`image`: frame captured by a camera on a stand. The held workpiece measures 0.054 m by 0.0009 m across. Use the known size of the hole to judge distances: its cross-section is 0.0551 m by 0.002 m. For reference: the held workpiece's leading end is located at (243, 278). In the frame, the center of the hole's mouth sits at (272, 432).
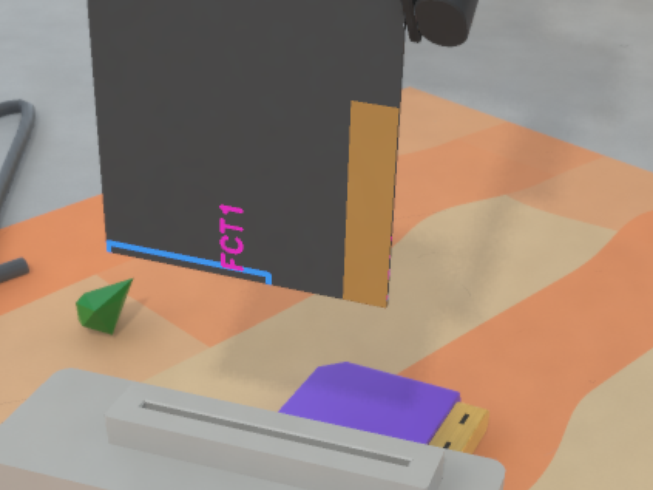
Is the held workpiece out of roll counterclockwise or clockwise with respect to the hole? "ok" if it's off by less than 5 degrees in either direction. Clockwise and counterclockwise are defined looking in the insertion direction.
ok

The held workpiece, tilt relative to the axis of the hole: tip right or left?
Left

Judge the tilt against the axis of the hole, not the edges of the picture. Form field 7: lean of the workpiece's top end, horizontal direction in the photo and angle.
Right, 2°

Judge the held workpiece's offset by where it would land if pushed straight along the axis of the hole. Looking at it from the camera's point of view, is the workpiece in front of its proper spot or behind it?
behind

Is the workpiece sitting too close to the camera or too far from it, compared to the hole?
Too far

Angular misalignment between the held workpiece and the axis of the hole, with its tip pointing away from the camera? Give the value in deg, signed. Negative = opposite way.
-3

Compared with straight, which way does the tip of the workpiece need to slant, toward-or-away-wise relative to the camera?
Away from the camera

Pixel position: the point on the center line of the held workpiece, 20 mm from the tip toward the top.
(242, 172)

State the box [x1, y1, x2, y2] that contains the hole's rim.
[142, 401, 408, 465]

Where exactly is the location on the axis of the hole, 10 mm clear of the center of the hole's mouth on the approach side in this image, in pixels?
(270, 389)

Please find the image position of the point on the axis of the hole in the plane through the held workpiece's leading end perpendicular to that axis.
(266, 290)

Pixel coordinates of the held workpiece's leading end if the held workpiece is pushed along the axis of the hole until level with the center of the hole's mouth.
(251, 419)
